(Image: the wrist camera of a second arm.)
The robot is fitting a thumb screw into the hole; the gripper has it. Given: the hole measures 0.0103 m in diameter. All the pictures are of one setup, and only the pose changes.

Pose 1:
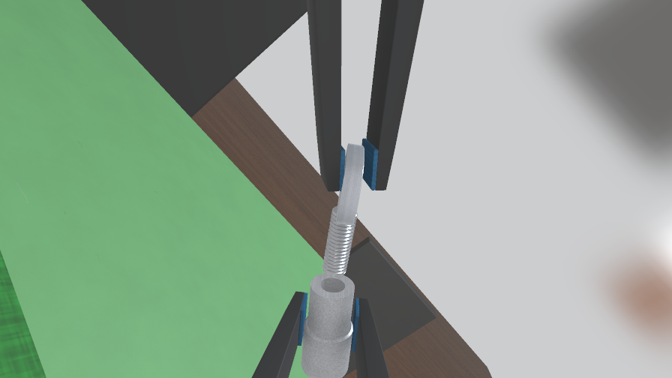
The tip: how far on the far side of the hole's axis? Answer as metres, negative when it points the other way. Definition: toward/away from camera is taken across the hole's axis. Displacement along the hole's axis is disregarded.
-0.0001
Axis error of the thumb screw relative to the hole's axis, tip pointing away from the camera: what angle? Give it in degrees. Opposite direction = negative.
3
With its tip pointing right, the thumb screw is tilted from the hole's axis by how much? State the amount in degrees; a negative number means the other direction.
-4
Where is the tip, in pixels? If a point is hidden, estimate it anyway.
(334, 269)

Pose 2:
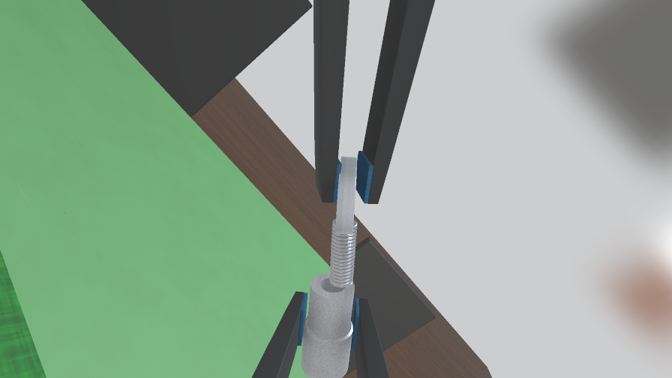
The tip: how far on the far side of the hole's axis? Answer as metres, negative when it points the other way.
0.0008
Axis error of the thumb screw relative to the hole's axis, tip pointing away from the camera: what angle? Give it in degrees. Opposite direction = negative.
0
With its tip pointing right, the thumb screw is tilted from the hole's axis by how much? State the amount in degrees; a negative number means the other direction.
2
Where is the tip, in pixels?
(341, 281)

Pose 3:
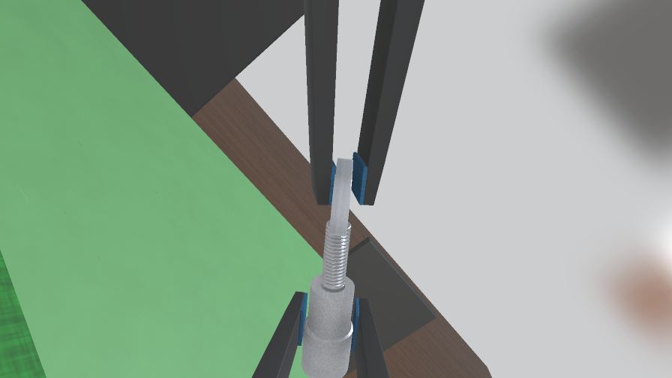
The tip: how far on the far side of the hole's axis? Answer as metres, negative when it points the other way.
0.0000
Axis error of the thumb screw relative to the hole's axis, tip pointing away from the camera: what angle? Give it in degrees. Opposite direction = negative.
0
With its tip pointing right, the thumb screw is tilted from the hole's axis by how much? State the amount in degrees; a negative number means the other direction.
0
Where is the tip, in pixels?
(332, 282)

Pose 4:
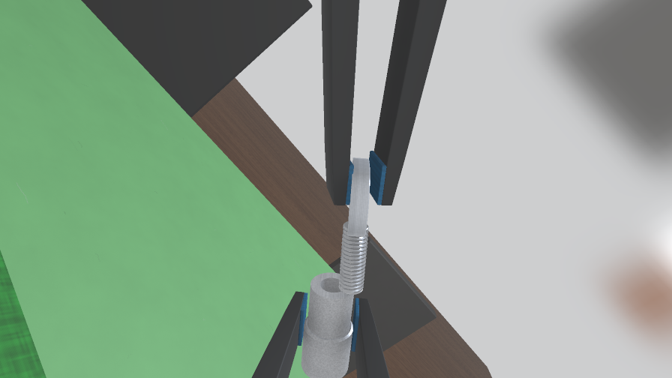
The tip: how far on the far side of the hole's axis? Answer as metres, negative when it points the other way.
-0.0056
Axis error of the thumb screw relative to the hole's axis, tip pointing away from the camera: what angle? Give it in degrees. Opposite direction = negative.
-3
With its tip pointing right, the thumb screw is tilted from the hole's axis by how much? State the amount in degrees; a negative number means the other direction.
2
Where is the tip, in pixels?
(350, 288)

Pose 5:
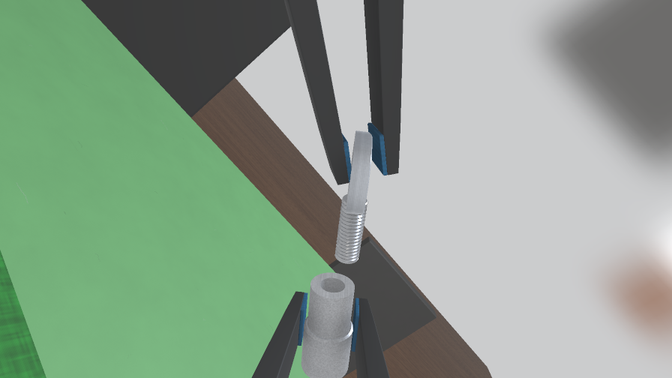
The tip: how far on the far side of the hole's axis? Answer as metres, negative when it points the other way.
0.0029
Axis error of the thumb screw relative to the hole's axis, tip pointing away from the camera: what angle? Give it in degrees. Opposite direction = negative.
7
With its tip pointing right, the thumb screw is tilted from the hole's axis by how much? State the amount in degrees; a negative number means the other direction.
-1
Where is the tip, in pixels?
(346, 256)

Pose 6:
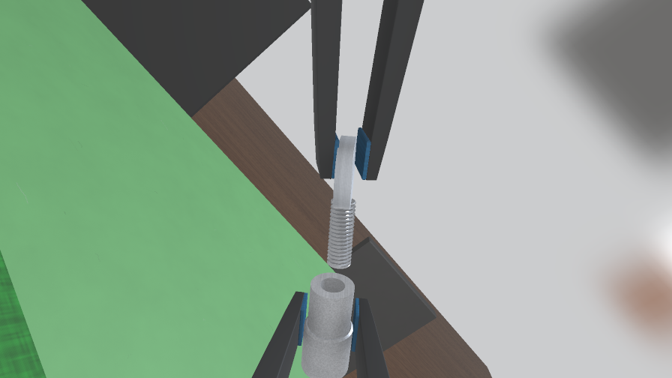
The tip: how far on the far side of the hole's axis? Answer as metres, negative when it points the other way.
0.0016
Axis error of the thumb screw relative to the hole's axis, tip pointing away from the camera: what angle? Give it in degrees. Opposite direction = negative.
-5
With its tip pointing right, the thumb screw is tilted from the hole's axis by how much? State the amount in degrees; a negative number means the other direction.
1
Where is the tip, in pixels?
(338, 263)

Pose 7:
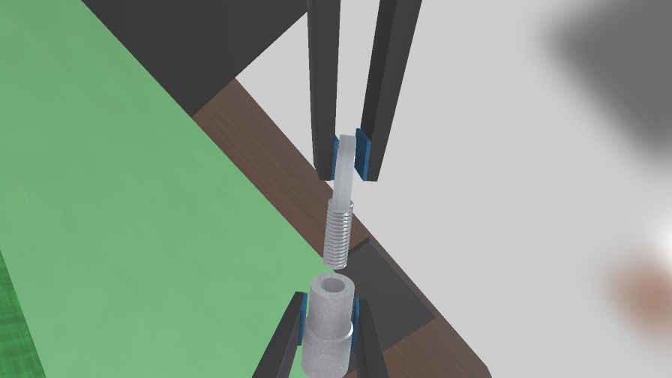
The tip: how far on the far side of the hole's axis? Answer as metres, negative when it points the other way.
0.0000
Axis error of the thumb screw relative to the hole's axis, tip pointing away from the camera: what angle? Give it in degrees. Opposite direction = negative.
0
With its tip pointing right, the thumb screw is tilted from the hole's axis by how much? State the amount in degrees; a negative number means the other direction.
0
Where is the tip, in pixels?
(334, 263)

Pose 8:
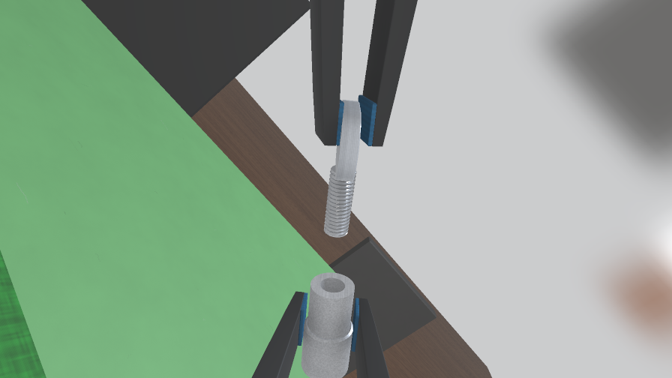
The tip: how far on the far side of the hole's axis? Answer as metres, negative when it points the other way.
0.0043
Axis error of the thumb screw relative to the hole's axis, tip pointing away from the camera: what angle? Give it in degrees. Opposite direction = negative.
5
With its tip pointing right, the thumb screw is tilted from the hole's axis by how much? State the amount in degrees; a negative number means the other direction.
-1
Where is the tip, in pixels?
(335, 231)
